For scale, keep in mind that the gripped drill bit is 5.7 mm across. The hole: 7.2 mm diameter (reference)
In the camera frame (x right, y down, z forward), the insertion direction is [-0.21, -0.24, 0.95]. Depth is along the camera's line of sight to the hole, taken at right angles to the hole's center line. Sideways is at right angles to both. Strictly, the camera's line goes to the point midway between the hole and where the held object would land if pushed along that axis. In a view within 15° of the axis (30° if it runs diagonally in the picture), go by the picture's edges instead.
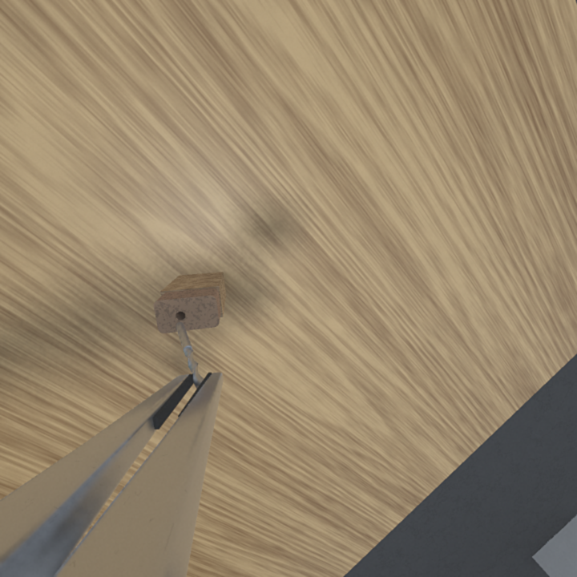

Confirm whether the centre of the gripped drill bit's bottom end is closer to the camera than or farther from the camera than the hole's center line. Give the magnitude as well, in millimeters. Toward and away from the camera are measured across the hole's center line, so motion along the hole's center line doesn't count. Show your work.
Leading end at (179, 325), hole at (180, 315)
Gap along the axis ≈ 7.9 mm
Pushed straight in, it lands at (181, 321)
Its miss has a component of 4.3 px farther from the camera
Scale that way ≈ 1.21 px/mm
Offset = 4.3 / 1.21 = 3.6 mm
Answer: Farther, 3.6 mm
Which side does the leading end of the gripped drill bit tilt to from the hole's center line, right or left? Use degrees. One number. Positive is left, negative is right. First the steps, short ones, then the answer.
Leading end at (179, 325)
50 mm back along its center line: (193, 365)
If it were straight, that would be at (160, 358)
The difference has a component of 32.5 px right
At about 1.75 px/mm, that's 32.5 / 1.75 = 18.6 mm
Its tail end leans asin(18.6 / 50) = 22° that way, so its leading end points left
Answer: 22
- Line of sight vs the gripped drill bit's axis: 31°
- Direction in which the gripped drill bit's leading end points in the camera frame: [-0.51, -0.37, 0.77]
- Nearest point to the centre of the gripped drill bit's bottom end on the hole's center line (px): (178, 319)
